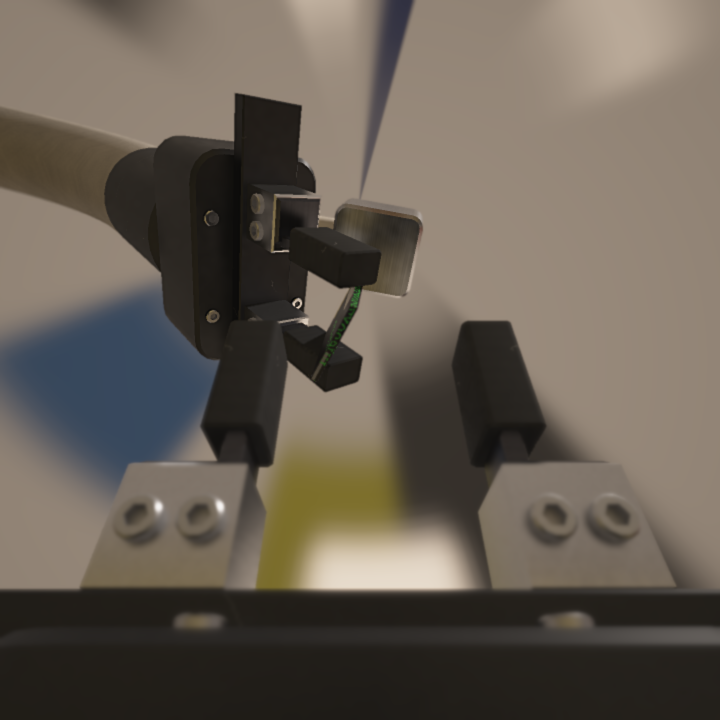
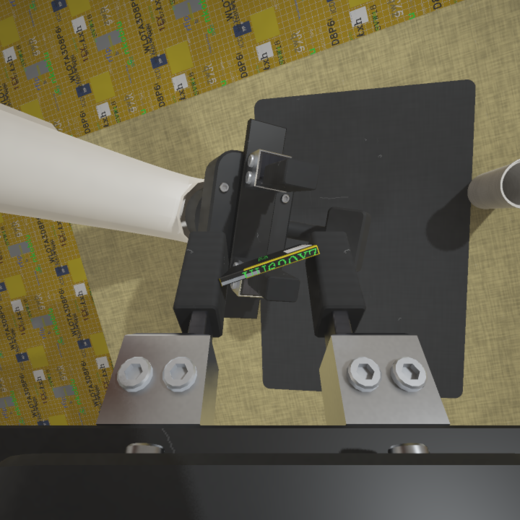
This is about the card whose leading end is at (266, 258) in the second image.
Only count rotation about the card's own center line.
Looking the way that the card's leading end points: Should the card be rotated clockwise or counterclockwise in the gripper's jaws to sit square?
Clockwise
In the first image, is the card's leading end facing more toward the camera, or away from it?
Toward
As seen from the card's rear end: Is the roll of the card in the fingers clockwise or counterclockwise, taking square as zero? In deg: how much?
Counterclockwise, 19 degrees
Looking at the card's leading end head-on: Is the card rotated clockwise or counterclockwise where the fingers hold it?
Clockwise
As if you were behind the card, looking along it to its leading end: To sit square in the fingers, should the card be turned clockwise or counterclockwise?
Clockwise
